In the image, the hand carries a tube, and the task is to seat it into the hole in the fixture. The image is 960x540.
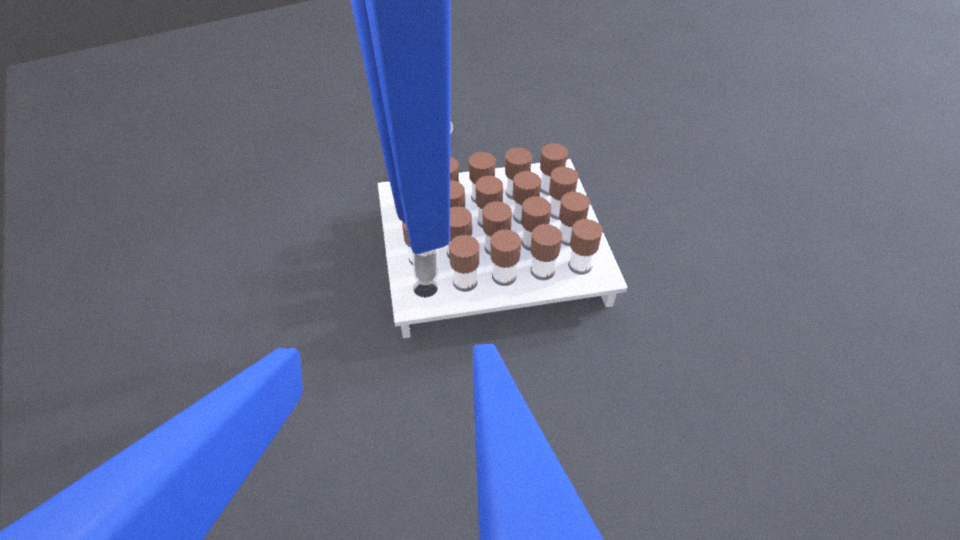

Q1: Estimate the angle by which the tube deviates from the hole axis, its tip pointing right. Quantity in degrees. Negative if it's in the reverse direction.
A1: -2

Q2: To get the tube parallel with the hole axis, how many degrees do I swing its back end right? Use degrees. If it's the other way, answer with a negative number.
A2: -2

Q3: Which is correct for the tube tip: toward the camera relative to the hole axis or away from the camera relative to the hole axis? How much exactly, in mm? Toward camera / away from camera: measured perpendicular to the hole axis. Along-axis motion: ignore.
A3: Toward, 3.0 mm

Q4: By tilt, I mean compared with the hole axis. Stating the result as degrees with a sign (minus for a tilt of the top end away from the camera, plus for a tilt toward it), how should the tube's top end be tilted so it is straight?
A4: -5°

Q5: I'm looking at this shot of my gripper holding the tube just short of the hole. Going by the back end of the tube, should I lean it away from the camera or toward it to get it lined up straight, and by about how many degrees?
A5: Away from the camera, 5°

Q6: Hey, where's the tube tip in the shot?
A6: x=425, y=275

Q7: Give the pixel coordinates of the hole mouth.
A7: x=425, y=287

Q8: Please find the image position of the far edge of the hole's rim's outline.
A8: x=424, y=278

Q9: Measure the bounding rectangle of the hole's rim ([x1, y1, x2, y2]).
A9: [413, 278, 438, 297]

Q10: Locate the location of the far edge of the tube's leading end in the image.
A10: x=424, y=267

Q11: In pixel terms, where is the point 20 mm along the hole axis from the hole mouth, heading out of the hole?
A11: x=422, y=253

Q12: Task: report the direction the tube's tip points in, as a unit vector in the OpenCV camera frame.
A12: [-0.05, 0.58, 0.81]

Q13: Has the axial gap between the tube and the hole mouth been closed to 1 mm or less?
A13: No

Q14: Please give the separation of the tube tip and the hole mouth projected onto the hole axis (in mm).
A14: 10.7 mm

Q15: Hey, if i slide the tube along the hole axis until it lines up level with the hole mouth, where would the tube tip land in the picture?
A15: x=427, y=293
